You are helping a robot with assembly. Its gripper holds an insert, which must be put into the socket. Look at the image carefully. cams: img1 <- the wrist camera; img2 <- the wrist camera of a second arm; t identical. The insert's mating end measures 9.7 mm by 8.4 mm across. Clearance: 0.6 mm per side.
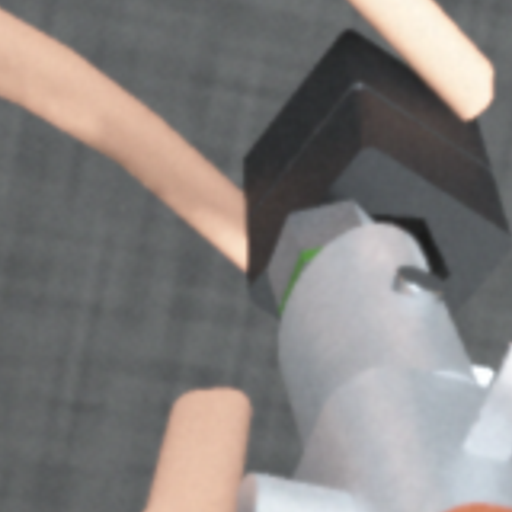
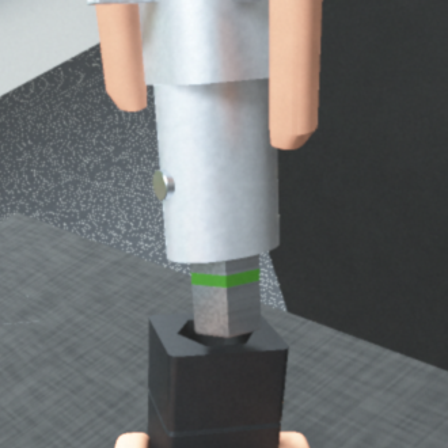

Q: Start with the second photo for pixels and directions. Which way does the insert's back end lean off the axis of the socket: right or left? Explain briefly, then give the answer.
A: Tip at (227, 325)
30 mm back along its center line: (215, 76)
If it were straight, that would be at (242, 77)
The difference has a component of 26.8 px left
At about 8.81 px/mm, that's 26.8 / 8.81 = 3.0 mm
Its back end leans asin(3.0 / 30) = 6° that way, so its tip points right
So: Left
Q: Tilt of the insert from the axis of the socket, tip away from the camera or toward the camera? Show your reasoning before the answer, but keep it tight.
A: If it were straight, the insert would be seen about 68° from end-on
It's seen about 71° from end-on
Its back end leans 71 - 68 = 3° away from the camera, so its tip points toward the camera
So: Toward
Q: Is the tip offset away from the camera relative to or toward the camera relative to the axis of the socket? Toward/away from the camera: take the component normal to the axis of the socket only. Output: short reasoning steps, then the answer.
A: The second photo: tip at (227, 325), socket at (216, 331)
The first photo: tip at (329, 253), socket at (380, 269)
Let g be the gap along the axis, d the offset away from the second photo's camera, and s the offset to the right in the second photo
s ≈ 1.4 mm
In the second photo it looks 0.8 mm out along the axis: 0.93 g + 0.37 d = 0.8
In the first photo it looks -1.8 mm out along the axis: 0.5 g + 0.77 d + 0.4 s = -1.8
Solving: g = 2.8 mm, d = -4.9 mm
So: Toward
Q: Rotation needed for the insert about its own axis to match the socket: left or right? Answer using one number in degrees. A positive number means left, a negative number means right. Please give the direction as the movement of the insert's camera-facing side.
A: 16
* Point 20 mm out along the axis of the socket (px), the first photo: (403, 412)
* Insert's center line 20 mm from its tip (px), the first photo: (379, 392)
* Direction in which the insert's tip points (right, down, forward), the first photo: [-0.19, -0.49, 0.85]
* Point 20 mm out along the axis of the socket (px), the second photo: (224, 183)
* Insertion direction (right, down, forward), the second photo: [-0.03, 0.89, 0.45]
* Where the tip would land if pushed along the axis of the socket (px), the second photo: (226, 346)
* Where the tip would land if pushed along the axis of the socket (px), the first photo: (326, 234)
